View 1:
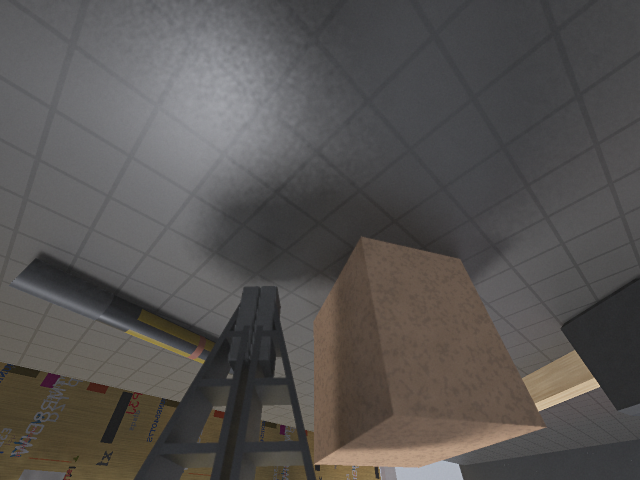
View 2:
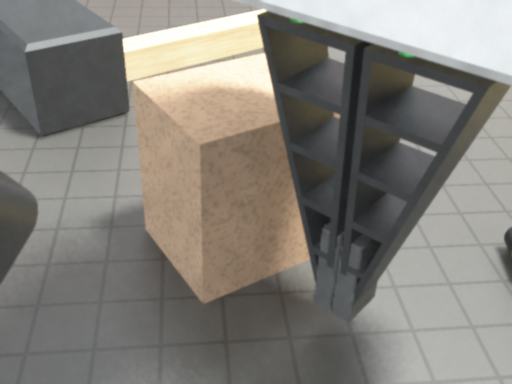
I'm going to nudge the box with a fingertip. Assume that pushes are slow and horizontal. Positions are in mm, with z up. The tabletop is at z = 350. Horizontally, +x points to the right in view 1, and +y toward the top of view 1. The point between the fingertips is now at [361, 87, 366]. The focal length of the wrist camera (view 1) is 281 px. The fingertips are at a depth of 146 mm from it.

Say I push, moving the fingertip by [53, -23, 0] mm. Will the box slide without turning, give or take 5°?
No.

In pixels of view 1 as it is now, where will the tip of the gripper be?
[360, 319]

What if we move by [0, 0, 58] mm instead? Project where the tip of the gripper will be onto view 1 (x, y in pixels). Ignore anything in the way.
[242, 428]

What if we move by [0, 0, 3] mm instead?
[261, 302]

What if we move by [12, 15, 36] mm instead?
[276, 350]

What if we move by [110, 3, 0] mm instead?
[474, 290]
